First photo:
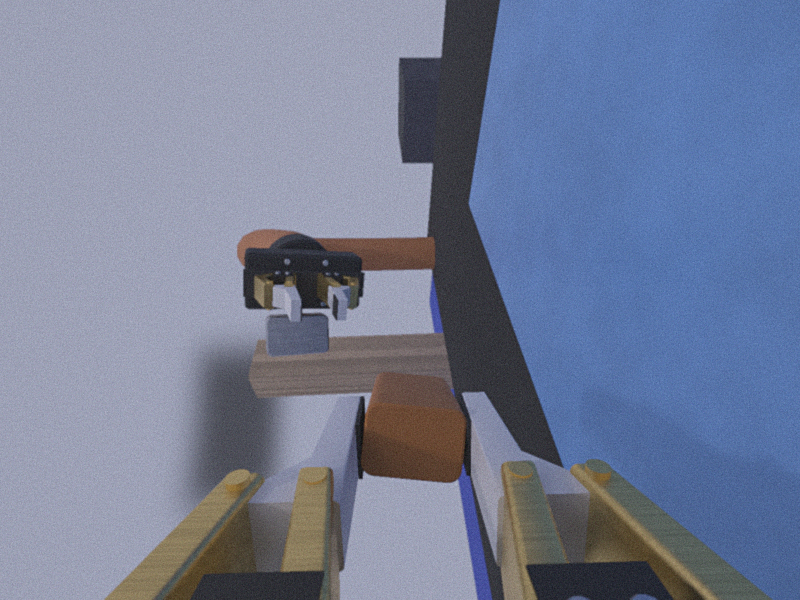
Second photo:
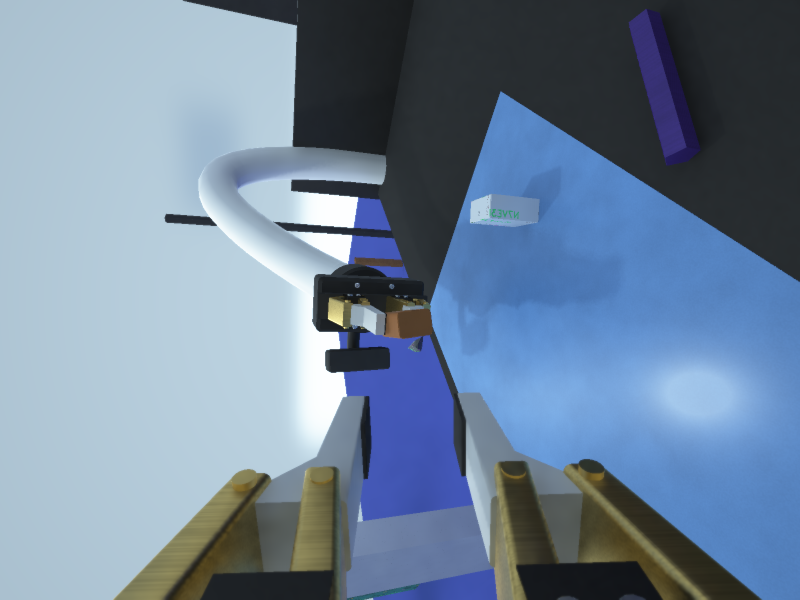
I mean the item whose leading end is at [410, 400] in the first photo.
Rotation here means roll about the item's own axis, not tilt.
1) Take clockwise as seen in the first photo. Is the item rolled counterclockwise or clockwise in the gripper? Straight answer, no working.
clockwise
